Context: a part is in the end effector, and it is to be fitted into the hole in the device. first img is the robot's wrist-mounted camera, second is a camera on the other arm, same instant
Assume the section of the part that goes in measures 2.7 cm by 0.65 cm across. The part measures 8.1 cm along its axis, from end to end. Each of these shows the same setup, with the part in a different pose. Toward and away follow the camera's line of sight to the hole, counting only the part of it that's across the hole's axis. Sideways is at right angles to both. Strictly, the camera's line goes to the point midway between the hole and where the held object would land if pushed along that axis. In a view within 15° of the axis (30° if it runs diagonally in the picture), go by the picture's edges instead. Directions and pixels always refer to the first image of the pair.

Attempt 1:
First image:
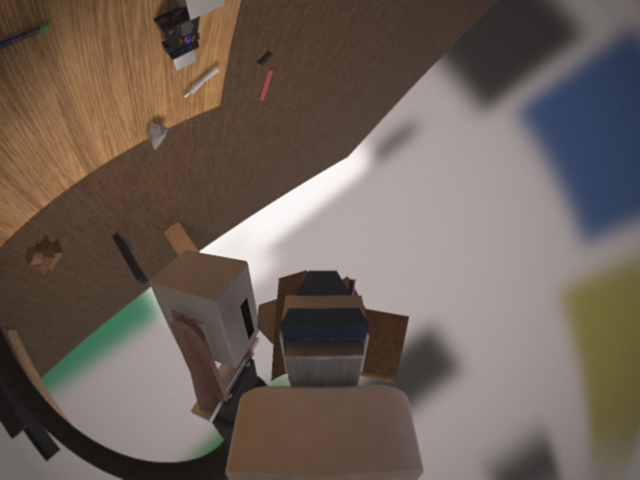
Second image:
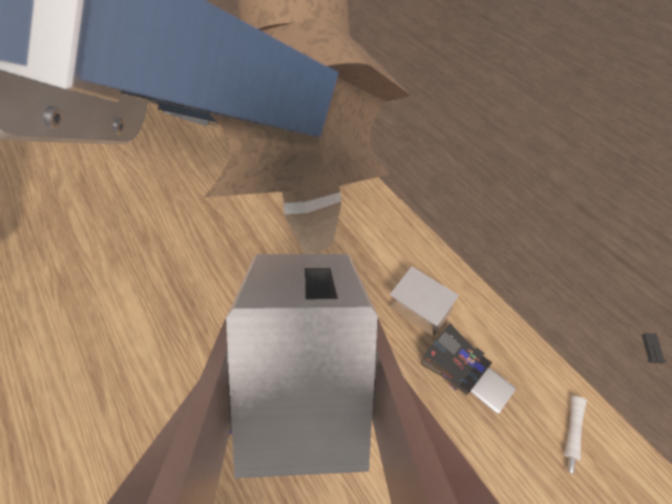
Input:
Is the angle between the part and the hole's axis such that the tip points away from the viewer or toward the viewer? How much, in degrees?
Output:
Away, 6 degrees

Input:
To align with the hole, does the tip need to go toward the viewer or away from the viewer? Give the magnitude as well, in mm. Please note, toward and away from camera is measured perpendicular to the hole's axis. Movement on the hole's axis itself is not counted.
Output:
Away, 4.1 mm
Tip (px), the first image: (259, 315)

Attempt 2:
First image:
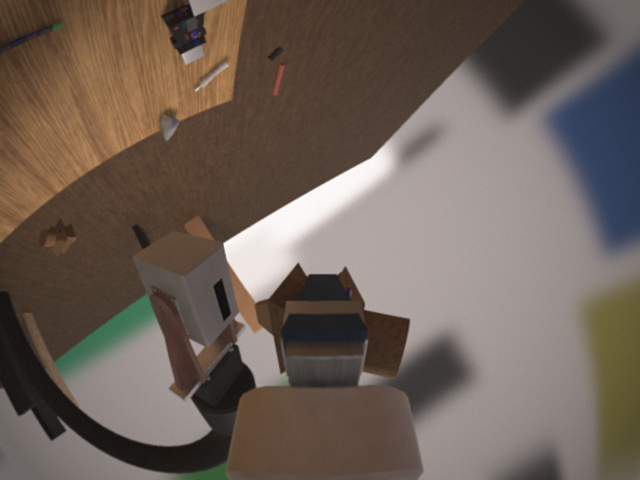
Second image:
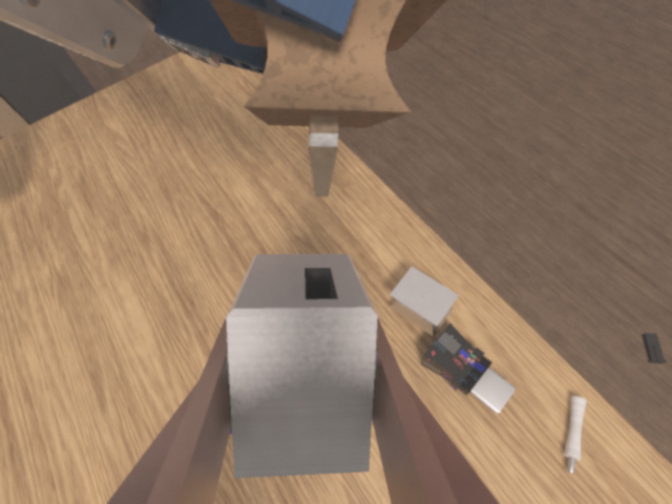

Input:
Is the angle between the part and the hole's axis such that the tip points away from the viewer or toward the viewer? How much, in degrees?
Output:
0 degrees

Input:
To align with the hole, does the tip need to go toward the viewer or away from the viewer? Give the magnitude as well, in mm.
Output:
0.0 mm
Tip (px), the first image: (257, 312)

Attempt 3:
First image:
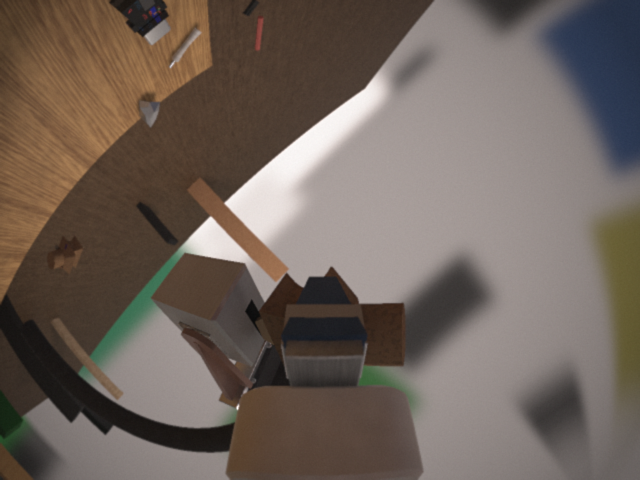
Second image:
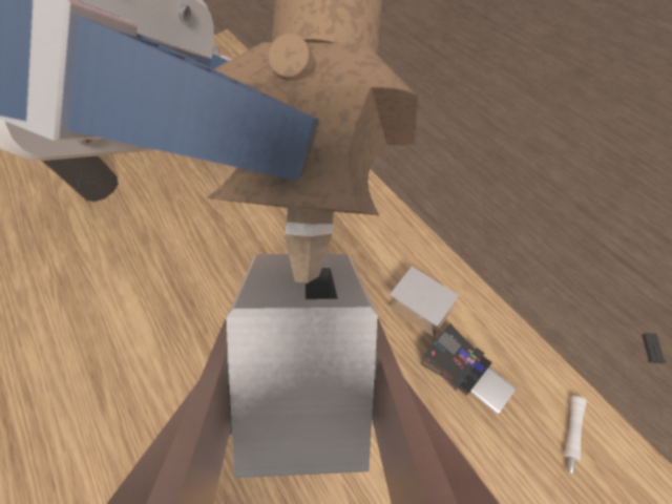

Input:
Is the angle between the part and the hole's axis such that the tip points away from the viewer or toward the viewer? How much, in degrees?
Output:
Away, 6 degrees

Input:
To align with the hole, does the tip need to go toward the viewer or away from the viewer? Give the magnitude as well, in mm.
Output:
Toward, 2.8 mm
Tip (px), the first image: (260, 328)

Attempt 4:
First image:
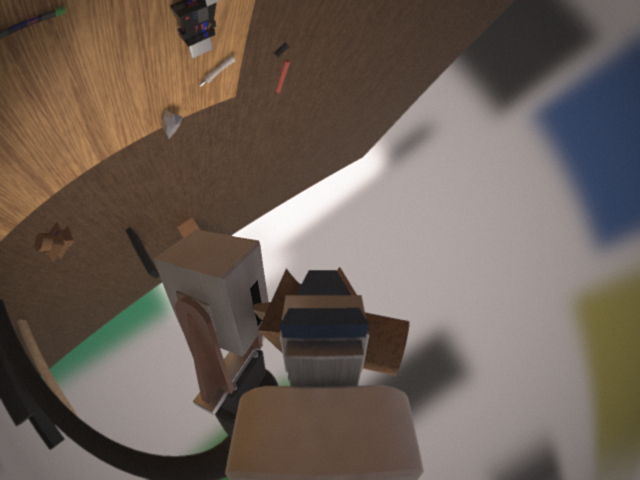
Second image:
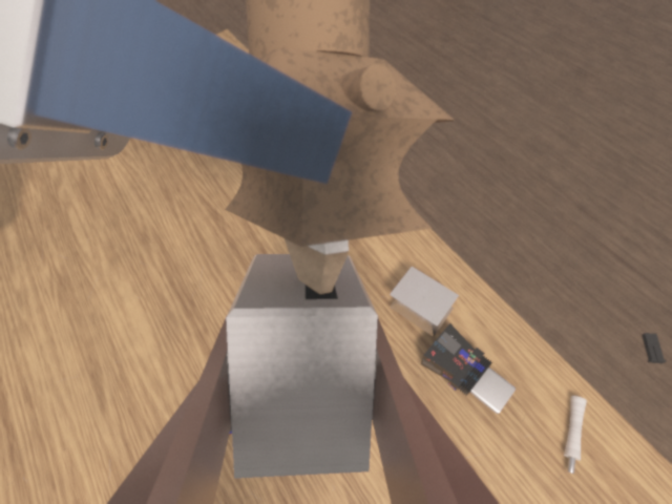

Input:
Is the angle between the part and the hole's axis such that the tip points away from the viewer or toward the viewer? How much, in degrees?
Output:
Away, 1 degree

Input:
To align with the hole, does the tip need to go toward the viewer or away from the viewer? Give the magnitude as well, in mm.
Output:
Toward, 2.1 mm
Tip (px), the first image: (257, 311)

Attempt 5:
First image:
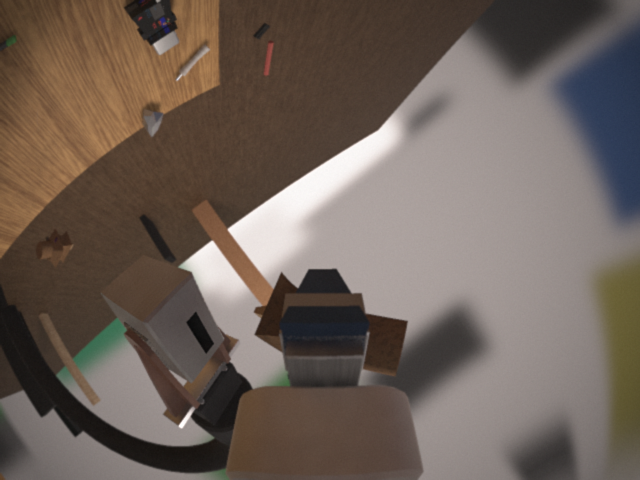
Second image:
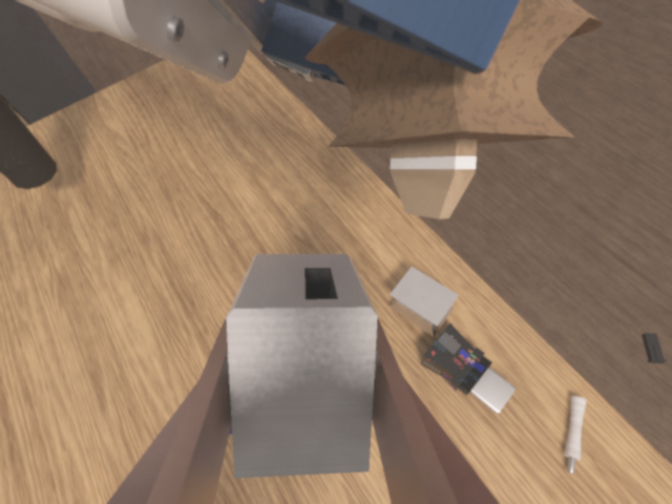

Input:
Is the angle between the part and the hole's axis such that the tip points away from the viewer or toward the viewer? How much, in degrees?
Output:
Away, 3 degrees

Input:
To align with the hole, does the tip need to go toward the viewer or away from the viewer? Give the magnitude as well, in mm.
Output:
Toward, 18.9 mm
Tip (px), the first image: (259, 314)

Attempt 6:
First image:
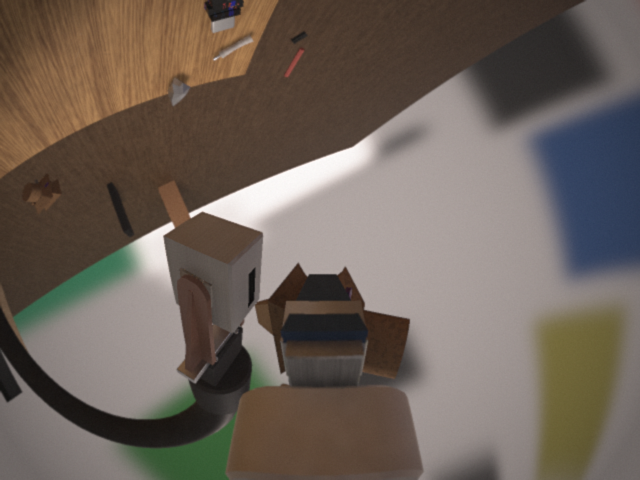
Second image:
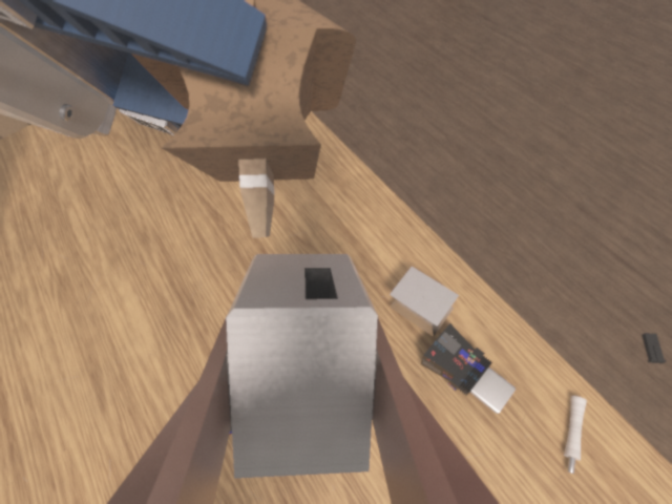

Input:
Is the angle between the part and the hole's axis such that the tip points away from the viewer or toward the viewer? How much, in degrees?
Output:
Away, 10 degrees

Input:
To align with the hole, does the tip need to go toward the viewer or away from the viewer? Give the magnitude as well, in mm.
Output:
Away, 11.2 mm
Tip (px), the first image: (257, 312)
